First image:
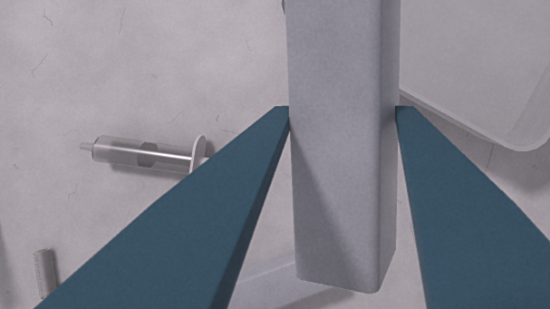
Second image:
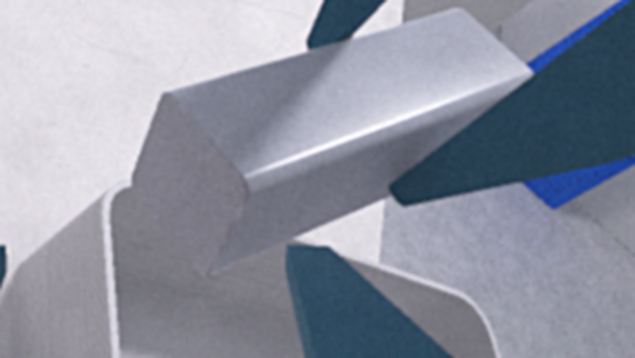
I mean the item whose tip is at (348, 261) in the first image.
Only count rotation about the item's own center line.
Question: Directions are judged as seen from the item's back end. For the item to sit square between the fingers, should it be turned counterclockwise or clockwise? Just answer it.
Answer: Counterclockwise
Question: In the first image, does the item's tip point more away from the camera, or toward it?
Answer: Away
